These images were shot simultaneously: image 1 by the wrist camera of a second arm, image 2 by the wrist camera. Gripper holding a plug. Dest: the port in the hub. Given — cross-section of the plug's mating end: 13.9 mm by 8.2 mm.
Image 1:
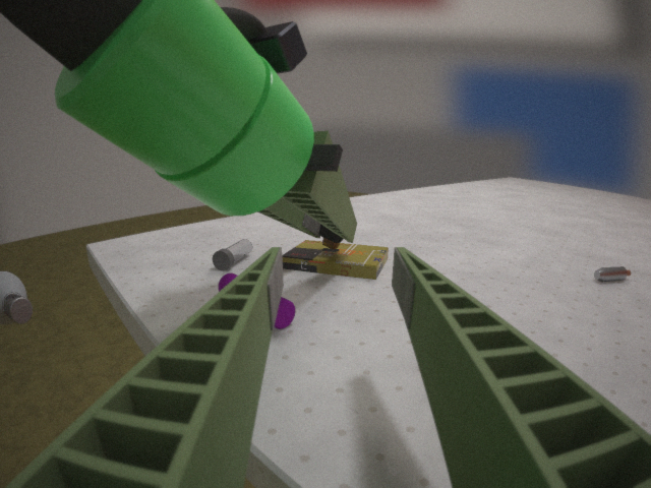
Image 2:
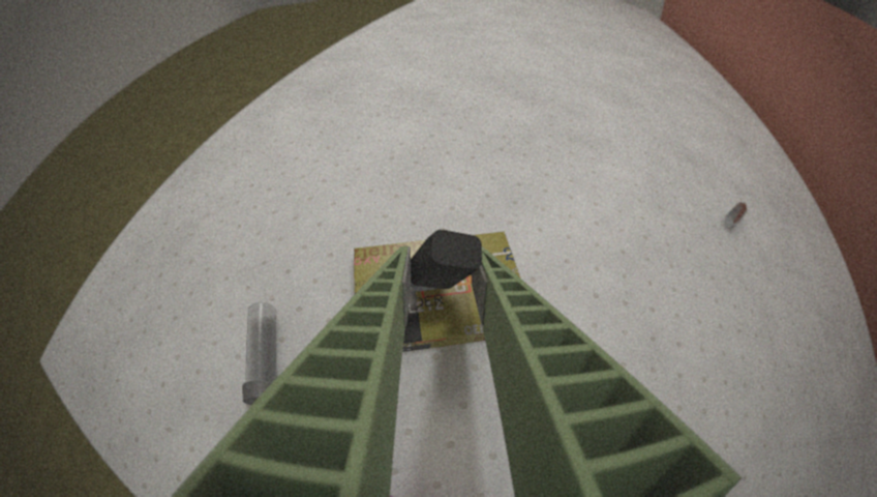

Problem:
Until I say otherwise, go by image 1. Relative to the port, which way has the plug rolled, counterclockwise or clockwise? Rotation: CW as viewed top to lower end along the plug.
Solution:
clockwise
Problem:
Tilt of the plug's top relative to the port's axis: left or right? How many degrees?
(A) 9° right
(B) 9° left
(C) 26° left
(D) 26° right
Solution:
A
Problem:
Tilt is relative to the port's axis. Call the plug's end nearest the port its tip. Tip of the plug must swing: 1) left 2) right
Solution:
2
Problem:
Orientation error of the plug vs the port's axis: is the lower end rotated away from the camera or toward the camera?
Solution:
away
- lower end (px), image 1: (329, 245)
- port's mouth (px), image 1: (330, 250)
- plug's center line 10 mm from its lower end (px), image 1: (331, 235)
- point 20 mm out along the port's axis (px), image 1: (330, 227)
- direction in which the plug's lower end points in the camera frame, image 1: [-0.15, 0.77, 0.62]
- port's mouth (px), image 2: (425, 281)
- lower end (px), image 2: (425, 278)
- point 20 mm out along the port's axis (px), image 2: (424, 256)
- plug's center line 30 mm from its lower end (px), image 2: (449, 256)
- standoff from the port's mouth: 4.6 mm
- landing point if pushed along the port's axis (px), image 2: (425, 283)
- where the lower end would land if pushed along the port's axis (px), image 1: (329, 250)
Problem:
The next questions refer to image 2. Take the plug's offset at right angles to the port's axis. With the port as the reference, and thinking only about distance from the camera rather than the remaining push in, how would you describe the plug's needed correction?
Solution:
Further from the camera
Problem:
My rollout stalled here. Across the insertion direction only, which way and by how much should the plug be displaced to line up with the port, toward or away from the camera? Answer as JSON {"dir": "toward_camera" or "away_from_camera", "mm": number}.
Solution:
{"dir": "away_from_camera", "mm": 1.0}
